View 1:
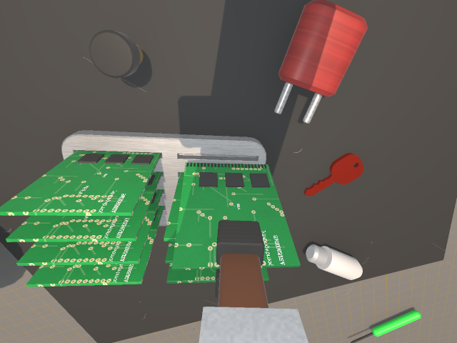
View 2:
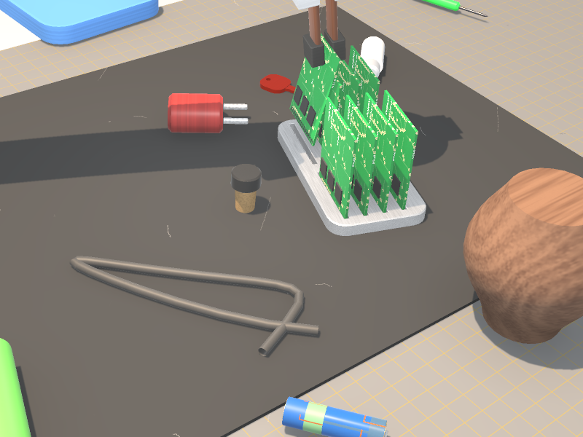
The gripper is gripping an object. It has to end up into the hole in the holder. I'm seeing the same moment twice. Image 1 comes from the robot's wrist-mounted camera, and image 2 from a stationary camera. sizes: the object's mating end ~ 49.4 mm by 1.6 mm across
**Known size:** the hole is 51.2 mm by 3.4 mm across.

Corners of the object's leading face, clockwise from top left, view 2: (289, 109), (291, 109), (313, 145), (311, 145)
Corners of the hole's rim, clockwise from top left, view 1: (177, 153), (258, 156), (257, 161), (177, 158)

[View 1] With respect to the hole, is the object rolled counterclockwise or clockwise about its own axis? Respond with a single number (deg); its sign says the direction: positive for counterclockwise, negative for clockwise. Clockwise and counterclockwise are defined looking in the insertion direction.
0
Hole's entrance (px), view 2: (303, 143)
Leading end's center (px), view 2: (301, 126)
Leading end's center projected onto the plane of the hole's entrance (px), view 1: (226, 157)
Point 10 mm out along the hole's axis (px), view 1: (219, 164)
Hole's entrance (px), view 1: (218, 157)
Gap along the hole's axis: 10.1 mm

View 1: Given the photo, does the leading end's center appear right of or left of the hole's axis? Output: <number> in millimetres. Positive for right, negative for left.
4.9

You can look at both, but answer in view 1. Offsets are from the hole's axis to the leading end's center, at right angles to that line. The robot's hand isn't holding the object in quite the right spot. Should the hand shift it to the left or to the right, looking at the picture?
It should shift it to the left.
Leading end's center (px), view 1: (227, 164)
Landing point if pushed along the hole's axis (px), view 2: (300, 139)
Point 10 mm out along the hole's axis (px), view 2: (304, 130)

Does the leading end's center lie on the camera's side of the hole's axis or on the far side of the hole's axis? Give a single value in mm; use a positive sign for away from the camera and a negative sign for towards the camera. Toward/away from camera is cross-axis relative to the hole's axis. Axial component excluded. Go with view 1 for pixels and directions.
0.5

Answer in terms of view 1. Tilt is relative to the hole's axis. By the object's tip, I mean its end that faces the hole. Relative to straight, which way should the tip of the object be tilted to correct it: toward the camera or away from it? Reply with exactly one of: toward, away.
away

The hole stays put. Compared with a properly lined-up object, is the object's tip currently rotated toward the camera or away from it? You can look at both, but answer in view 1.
The tip is rotated 12° toward the camera.
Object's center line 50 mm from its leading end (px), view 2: (321, 62)
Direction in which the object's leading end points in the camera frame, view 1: [-0.08, -0.62, 0.78]
